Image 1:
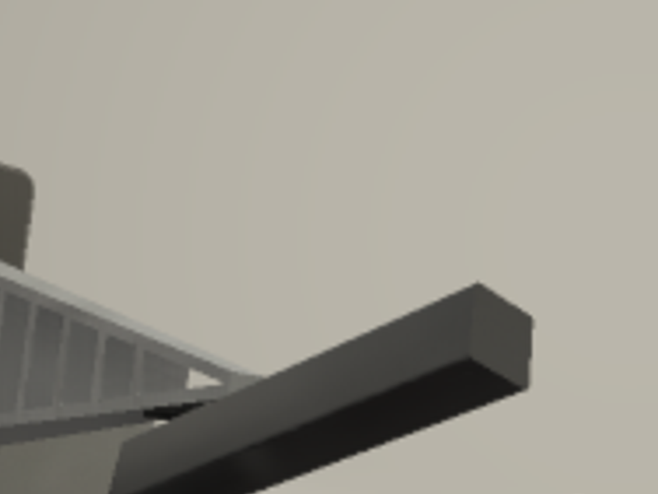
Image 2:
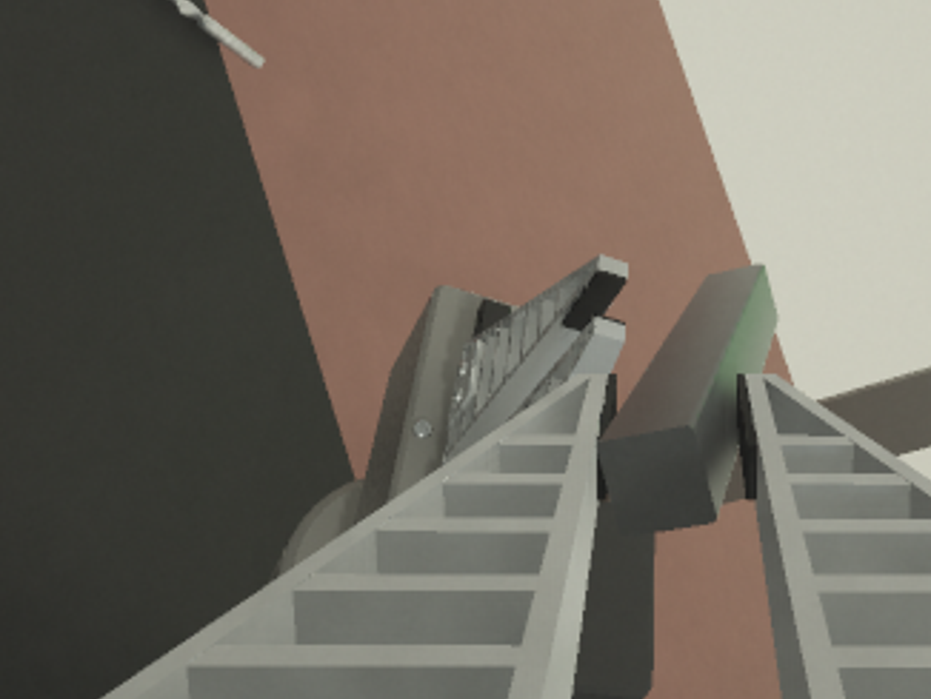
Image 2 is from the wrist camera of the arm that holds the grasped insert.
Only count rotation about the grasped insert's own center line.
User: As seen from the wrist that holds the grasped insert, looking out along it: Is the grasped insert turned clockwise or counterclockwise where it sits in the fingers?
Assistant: Counterclockwise

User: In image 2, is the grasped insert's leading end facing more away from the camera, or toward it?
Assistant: Away
